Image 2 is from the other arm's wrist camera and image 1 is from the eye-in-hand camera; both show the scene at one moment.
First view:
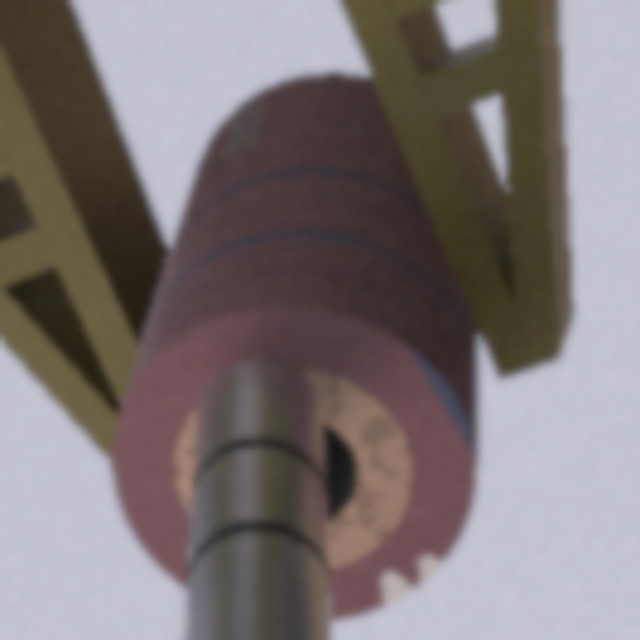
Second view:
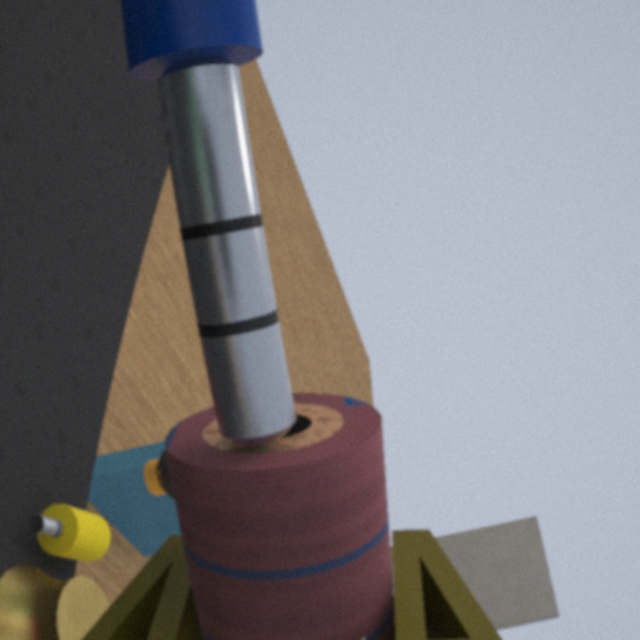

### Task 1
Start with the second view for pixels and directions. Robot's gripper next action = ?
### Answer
Swing the held part's tail end 4° to the right and 3° toward the viewer, pivoting on its tip. Move the held part 0.0012 m to the right and 0.0045 m away from the viewer. Then push it straight in.
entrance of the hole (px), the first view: [293, 472]
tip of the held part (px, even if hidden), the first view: [260, 406]
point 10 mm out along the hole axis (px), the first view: [277, 575]
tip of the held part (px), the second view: [259, 436]
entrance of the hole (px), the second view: [272, 426]
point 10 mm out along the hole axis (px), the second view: [260, 313]
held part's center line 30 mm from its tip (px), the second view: [196, 63]
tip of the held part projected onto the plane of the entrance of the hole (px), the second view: [261, 446]
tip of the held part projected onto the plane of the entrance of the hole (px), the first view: [261, 398]
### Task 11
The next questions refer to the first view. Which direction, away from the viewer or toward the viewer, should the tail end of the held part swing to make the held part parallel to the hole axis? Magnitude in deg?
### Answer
away, 1°
